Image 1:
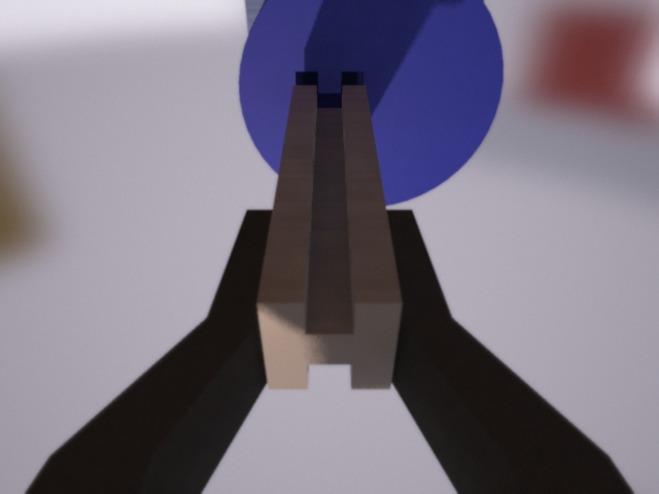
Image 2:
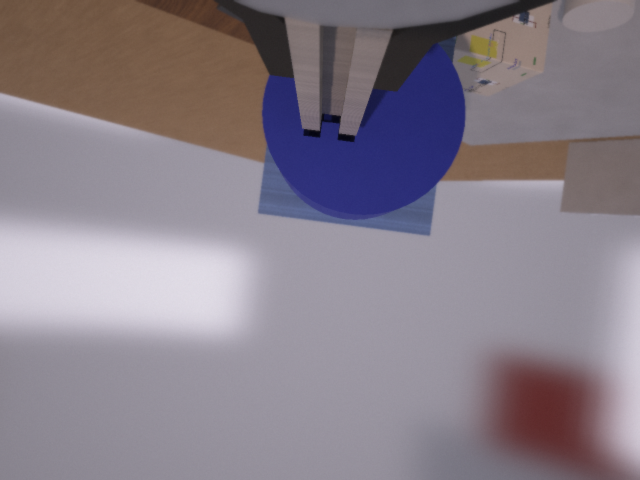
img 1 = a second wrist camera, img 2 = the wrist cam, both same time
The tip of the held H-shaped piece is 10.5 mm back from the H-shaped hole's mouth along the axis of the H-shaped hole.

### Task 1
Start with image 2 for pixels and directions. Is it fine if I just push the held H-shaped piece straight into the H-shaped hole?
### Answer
Yes. It's lined up and straight, so guide it straight in.
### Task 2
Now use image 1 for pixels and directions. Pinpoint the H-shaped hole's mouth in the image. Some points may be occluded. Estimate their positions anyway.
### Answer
(329, 105)
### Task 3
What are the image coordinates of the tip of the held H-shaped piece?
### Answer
(329, 119)
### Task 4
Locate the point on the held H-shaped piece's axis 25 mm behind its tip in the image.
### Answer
(329, 163)
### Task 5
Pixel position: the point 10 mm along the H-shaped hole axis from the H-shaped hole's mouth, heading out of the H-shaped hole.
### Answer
(329, 118)
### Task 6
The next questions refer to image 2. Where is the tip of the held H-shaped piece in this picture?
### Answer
(332, 105)
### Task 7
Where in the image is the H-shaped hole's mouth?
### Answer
(332, 113)
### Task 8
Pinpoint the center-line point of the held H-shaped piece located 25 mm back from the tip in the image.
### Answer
(335, 80)
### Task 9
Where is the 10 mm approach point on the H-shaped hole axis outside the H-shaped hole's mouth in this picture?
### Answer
(332, 105)
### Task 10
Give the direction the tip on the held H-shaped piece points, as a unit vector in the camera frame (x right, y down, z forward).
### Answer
[0.00, 0.00, 1.00]
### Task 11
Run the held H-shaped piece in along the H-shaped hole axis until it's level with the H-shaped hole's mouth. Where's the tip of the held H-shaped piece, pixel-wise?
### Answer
(332, 113)
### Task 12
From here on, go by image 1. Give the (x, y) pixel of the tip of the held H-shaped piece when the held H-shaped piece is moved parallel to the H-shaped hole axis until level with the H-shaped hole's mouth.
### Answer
(329, 104)
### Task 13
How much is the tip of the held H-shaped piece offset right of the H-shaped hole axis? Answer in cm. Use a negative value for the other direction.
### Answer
0.00
